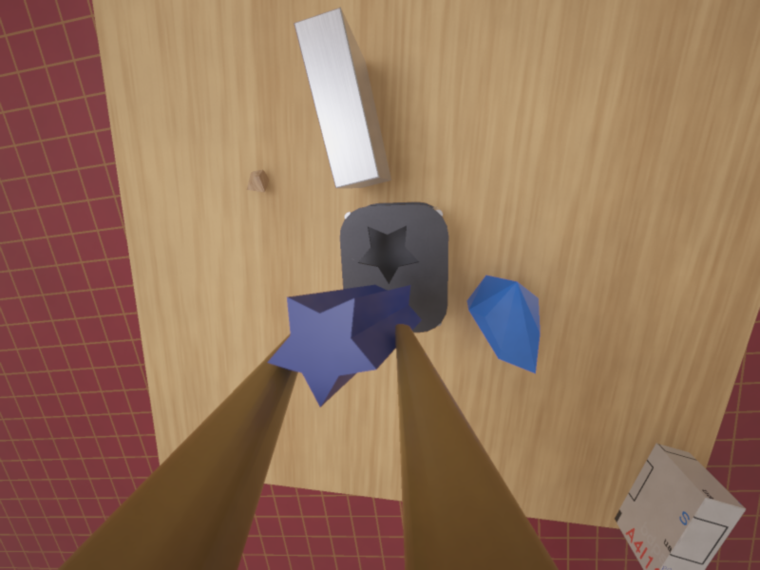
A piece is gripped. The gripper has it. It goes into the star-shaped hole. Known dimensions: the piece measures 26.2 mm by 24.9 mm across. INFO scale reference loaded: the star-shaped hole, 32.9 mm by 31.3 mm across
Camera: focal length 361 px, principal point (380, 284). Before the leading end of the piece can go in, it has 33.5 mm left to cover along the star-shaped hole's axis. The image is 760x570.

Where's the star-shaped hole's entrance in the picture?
(387, 252)
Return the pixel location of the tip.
(392, 309)
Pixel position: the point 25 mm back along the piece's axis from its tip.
(379, 316)
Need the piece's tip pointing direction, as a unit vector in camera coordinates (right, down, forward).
[0.23, -0.04, 0.97]
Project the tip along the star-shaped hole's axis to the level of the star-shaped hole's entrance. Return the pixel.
(397, 289)
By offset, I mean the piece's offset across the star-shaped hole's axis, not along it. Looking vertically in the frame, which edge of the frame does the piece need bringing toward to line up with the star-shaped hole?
The top edge
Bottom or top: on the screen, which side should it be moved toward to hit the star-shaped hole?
top
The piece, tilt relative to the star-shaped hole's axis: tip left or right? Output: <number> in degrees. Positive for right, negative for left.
7
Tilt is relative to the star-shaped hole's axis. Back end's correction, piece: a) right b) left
a
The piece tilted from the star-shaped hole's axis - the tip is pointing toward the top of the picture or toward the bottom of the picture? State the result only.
down
